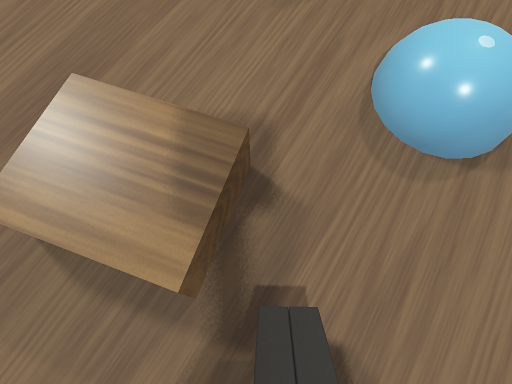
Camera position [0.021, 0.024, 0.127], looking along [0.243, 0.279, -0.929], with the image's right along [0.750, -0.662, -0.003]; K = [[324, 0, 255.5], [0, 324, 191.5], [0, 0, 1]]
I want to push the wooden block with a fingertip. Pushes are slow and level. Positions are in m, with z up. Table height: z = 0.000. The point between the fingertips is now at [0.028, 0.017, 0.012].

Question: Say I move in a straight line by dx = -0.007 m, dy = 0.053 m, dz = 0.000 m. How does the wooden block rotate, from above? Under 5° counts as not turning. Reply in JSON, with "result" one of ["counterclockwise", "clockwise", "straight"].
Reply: {"result": "straight"}
